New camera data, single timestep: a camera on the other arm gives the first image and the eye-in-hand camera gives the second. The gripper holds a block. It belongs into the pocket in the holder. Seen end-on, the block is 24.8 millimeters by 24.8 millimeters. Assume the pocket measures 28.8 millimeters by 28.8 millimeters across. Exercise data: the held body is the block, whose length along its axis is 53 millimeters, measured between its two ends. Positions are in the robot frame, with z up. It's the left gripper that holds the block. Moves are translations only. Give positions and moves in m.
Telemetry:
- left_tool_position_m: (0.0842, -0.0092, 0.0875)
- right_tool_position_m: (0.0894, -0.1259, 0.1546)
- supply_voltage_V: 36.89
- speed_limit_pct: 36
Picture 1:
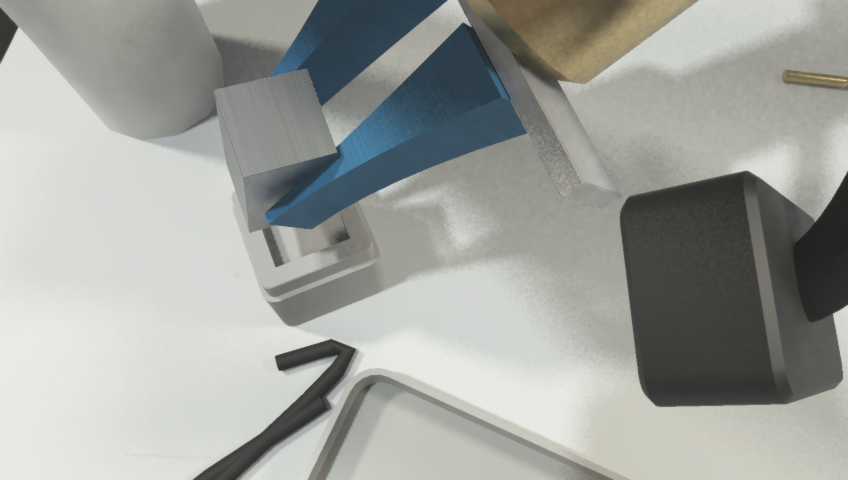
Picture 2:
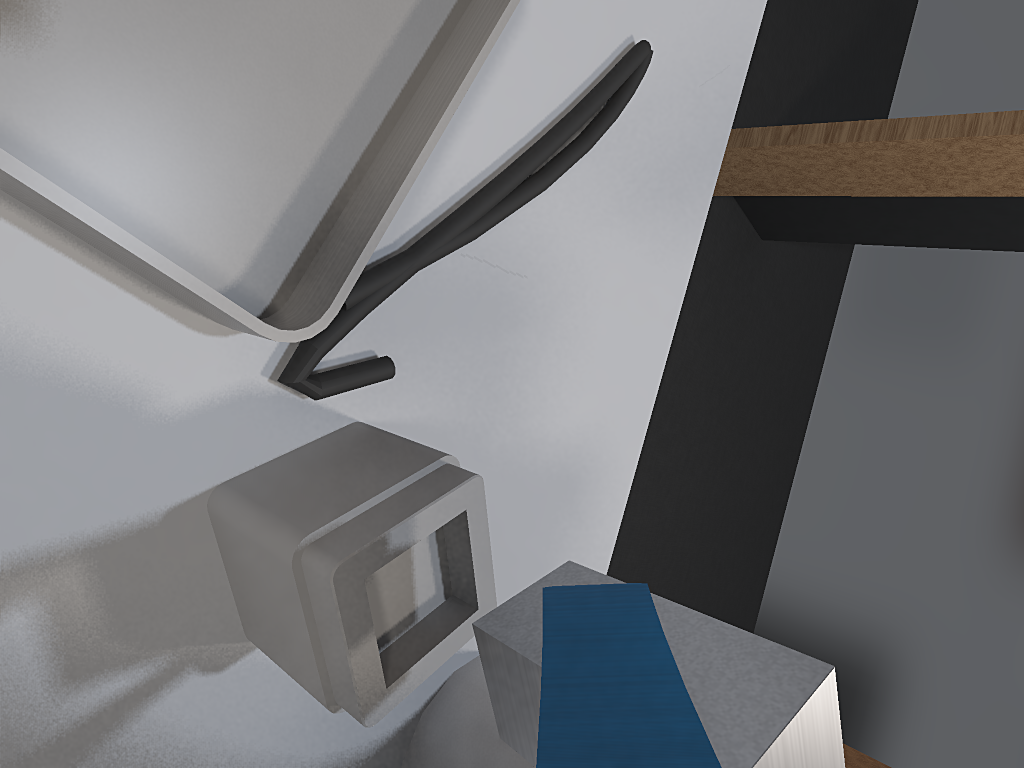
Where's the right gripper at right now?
(0.0894, -0.1259, 0.1546)
